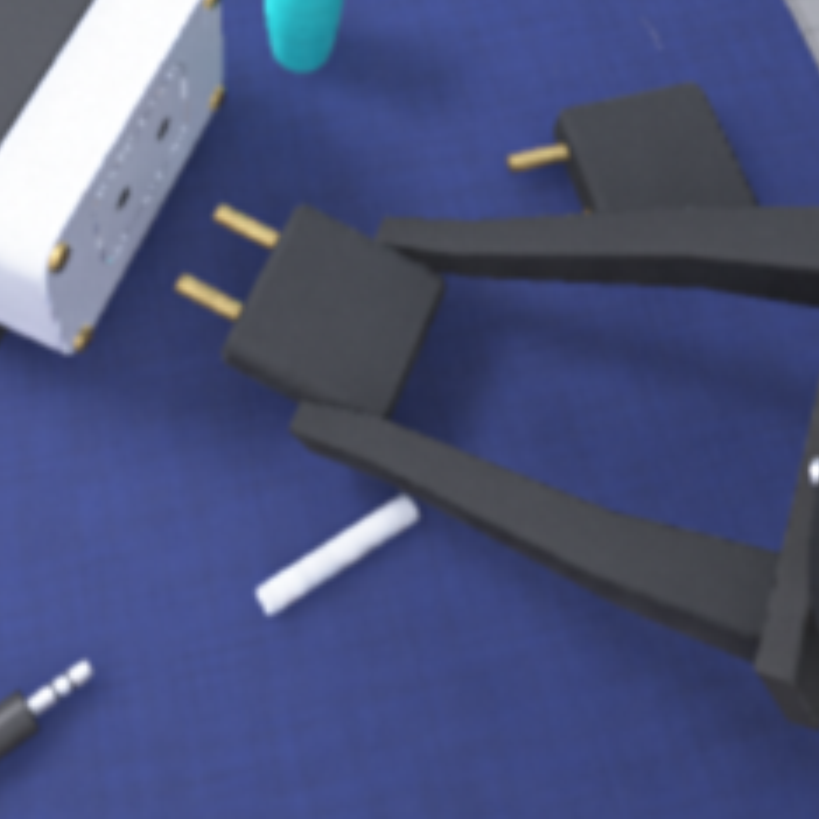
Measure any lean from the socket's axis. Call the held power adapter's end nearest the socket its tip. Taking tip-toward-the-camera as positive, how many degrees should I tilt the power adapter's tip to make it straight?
-8 degrees

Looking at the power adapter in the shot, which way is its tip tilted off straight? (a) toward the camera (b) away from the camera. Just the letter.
a

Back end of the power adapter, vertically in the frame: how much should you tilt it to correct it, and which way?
4°, up

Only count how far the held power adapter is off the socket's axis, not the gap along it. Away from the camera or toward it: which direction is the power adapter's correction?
Toward the camera.

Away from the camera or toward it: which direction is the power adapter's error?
Away from the camera.

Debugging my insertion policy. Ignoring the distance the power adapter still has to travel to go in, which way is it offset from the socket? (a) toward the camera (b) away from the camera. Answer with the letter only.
b

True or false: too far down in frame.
True

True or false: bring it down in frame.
False

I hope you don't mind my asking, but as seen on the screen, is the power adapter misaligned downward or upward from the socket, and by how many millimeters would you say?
Downward, 12.1 mm
